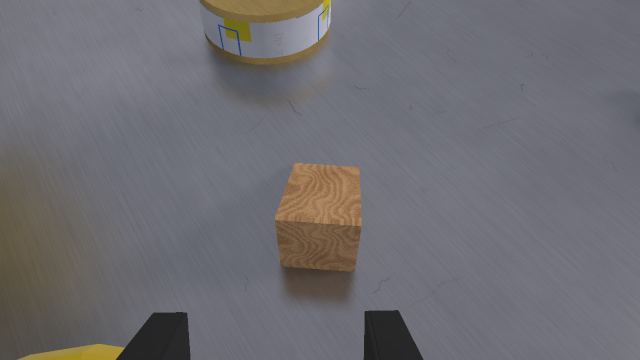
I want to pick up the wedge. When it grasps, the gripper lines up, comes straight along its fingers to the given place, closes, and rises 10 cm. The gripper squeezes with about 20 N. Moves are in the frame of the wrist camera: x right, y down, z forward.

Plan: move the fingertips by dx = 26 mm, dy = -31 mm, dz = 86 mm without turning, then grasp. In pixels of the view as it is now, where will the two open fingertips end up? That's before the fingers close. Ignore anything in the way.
(300, 206) and (404, 205)

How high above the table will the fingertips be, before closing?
16 mm

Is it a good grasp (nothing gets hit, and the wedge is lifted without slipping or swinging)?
No.
